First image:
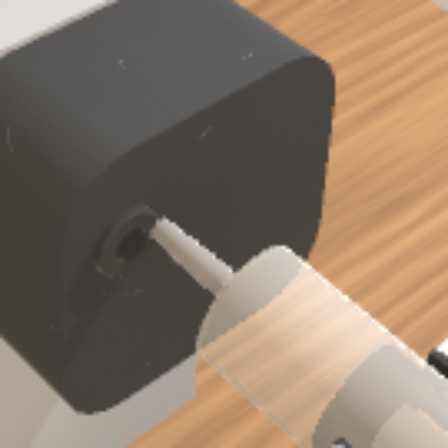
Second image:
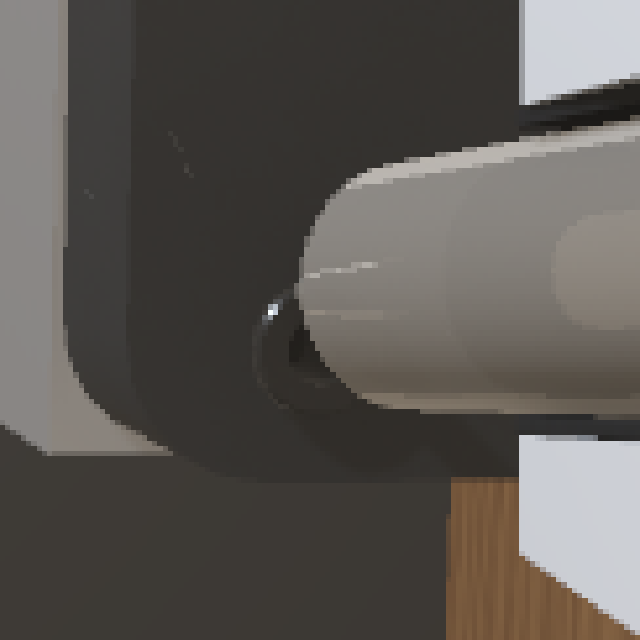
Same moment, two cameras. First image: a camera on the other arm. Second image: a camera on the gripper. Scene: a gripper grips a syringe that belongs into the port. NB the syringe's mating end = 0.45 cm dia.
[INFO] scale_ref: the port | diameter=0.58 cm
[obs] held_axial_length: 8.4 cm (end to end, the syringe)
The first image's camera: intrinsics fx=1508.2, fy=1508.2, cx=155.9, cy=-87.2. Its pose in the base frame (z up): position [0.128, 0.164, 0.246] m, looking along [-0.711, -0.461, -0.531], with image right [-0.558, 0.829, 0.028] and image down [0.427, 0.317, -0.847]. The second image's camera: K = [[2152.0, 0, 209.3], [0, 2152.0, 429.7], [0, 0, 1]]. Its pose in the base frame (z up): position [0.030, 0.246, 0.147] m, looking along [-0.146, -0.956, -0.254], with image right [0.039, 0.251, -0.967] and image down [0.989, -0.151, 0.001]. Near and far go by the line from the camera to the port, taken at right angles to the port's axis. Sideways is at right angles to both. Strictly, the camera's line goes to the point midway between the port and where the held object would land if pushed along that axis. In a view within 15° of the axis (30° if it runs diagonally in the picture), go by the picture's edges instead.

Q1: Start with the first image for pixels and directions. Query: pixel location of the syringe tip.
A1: (159, 227)

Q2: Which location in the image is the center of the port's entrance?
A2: (131, 245)

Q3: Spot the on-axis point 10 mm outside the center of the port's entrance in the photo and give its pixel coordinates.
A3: (178, 285)

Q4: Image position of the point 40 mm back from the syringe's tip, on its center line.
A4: (376, 415)

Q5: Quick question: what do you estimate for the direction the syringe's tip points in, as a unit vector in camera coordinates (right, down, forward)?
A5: [-0.71, -0.51, 0.49]

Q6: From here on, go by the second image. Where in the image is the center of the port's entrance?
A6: (321, 350)

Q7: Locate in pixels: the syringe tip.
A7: (315, 294)

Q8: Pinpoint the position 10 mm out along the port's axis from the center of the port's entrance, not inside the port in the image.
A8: (359, 359)

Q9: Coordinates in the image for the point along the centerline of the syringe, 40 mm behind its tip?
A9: (582, 273)

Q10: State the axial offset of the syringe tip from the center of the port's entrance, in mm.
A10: 0 mm

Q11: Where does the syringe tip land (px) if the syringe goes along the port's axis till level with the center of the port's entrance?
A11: (314, 293)

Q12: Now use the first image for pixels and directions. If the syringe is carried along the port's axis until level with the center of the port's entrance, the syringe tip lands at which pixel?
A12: (157, 226)

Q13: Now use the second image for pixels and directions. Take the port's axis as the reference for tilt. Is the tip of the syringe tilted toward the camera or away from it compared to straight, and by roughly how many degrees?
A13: Toward the camera, 8°

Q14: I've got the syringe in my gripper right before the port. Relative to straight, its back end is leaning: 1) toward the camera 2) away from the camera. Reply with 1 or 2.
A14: 2

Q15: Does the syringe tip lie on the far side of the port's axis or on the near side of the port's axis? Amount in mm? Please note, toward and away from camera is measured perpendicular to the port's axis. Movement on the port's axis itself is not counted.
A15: near side, 2 mm

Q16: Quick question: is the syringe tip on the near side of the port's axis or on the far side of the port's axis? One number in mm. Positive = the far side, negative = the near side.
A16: -2

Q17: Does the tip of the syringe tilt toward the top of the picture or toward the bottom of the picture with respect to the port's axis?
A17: down

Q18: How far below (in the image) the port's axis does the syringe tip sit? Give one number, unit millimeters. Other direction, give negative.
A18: -5

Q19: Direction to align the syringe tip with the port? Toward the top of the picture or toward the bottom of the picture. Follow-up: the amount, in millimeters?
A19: down, 5 mm

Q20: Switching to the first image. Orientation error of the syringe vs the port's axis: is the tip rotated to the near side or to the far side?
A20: near side

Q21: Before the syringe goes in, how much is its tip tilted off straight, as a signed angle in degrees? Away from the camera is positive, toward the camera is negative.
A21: -10°
